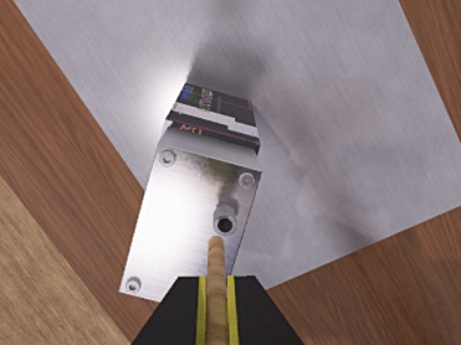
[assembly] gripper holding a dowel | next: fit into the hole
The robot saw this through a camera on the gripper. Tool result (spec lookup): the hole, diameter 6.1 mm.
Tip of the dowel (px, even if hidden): (216, 242)
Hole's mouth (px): (225, 225)
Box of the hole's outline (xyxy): [217, 218, 232, 232]
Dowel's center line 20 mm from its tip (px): (216, 276)
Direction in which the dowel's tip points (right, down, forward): [0.00, -0.13, 0.99]
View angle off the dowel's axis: 29.4°
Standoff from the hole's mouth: 10.5 mm
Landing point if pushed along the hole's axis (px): (216, 227)
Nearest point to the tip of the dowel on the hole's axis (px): (225, 239)
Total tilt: 0.0°
